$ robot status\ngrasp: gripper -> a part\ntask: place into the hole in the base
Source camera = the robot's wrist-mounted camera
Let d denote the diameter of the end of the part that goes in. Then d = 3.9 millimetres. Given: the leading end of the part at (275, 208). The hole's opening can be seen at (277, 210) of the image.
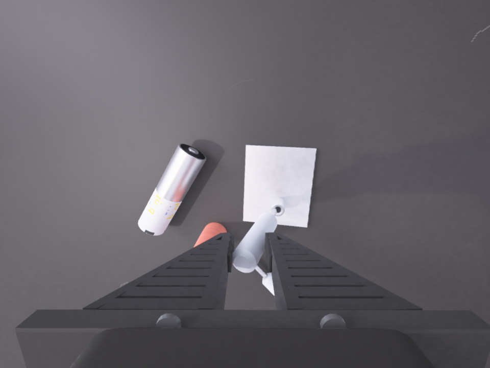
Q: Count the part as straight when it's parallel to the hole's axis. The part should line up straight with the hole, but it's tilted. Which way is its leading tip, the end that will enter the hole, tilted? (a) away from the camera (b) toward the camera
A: b
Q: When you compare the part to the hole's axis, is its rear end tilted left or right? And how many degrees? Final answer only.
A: left, 11.3°
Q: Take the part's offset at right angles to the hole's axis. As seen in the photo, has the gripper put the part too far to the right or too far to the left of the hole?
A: It has put it too far to the left.
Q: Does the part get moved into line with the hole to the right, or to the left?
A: right
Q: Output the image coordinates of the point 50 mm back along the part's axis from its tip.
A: (251, 247)
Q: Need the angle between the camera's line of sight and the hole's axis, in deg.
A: 20.7°
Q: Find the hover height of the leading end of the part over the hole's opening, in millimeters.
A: 0.2 mm
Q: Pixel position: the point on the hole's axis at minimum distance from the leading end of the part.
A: (277, 210)
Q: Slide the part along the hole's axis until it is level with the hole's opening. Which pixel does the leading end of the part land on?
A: (275, 208)
